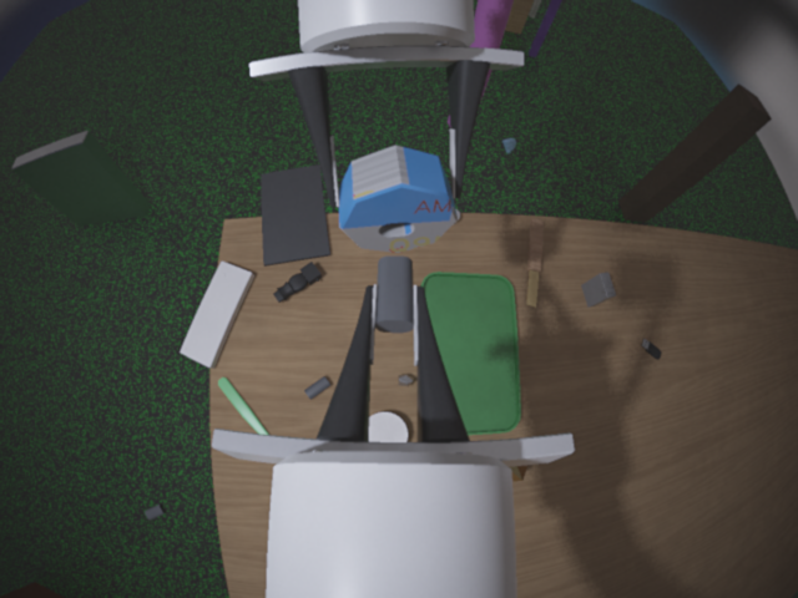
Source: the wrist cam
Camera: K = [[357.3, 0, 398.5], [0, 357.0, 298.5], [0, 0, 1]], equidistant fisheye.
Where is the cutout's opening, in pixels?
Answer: [396, 229]
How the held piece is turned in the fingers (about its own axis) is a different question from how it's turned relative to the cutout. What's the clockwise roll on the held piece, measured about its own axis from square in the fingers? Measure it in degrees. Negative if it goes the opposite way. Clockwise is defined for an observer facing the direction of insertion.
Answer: 0.0
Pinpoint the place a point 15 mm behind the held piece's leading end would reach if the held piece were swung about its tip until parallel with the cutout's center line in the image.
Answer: [399, 299]
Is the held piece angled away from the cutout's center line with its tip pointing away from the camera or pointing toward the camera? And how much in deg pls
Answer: 11.8° away
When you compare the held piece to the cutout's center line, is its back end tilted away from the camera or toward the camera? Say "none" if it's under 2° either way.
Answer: toward
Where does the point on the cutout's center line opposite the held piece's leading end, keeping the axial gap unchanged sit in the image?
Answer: [400, 262]
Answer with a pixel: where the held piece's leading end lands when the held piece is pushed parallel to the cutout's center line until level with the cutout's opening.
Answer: [391, 230]
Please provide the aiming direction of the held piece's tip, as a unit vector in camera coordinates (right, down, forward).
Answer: [0.01, -0.83, 0.55]
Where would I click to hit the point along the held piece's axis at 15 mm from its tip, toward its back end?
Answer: [394, 296]
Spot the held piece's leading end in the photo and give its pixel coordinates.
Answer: [395, 263]
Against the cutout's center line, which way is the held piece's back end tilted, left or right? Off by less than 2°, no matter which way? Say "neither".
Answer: left
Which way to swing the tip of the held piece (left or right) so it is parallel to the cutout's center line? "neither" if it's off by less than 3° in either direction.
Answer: left
